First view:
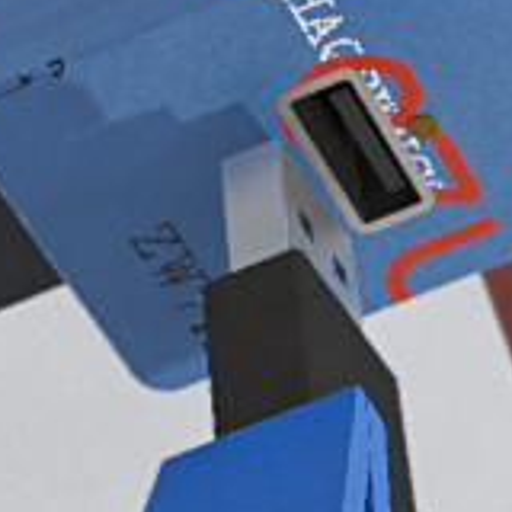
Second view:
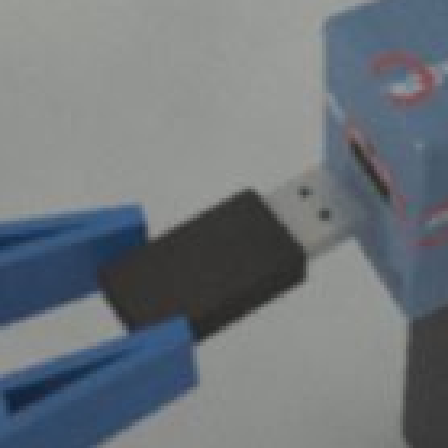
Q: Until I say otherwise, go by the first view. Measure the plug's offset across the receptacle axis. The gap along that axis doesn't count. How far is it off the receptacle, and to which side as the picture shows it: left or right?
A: 5 mm to the left
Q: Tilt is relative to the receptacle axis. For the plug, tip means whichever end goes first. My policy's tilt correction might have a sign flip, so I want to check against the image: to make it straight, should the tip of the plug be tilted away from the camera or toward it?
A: The tip should be tilted away from the camera.
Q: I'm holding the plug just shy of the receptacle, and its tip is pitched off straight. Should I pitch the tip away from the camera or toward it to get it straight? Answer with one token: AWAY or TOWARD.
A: AWAY
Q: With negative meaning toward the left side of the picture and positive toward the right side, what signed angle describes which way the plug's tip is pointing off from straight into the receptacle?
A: -3.7°
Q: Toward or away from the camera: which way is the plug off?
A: Away from the camera
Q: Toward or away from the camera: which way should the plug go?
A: Toward the camera
